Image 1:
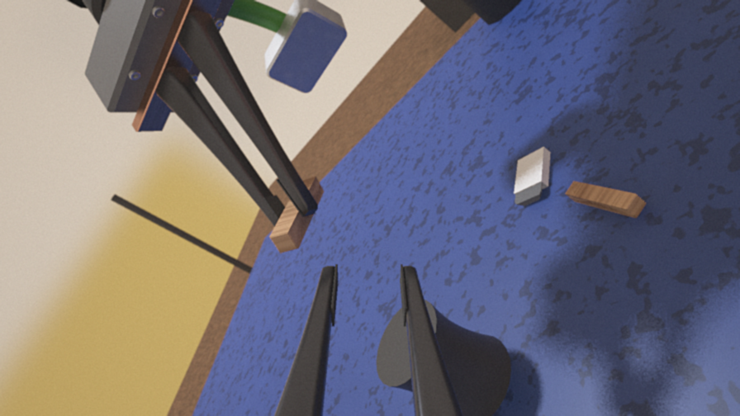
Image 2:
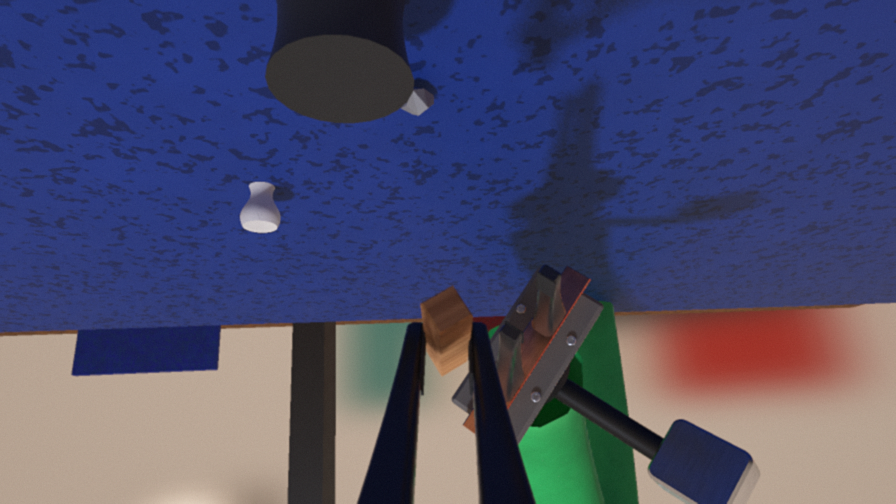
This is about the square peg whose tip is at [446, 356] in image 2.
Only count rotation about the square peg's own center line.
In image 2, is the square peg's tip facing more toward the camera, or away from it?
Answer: Away

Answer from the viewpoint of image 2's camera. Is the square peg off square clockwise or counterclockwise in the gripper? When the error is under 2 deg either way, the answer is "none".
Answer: Counterclockwise

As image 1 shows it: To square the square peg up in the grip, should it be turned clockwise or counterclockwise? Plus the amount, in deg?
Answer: 31 deg counterclockwise
